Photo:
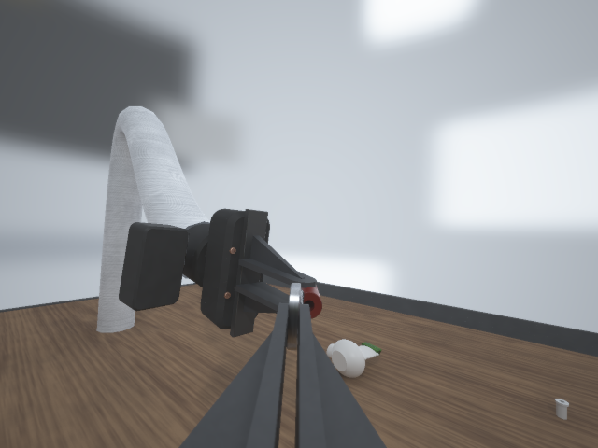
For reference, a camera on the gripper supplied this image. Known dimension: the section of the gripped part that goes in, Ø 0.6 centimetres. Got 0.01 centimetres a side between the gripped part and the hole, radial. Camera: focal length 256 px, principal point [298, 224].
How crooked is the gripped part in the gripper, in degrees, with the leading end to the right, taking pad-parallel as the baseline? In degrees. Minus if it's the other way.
3

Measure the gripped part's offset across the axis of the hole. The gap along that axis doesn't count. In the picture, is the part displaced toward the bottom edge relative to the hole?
No

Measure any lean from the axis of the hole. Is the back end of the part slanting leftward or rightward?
It slants leftward.

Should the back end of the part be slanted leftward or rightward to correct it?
It should be slanted rightward.

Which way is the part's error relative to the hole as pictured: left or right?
Left

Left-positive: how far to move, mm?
-5.7 mm
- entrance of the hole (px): [308, 305]
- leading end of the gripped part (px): [298, 294]
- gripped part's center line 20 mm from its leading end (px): [296, 304]
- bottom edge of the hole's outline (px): [309, 311]
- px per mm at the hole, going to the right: 1.8
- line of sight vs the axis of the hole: 16°
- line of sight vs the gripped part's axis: 13°
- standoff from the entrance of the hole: 4.8 mm
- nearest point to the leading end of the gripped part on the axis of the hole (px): [309, 308]
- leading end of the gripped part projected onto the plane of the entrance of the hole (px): [298, 292]
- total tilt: 3°
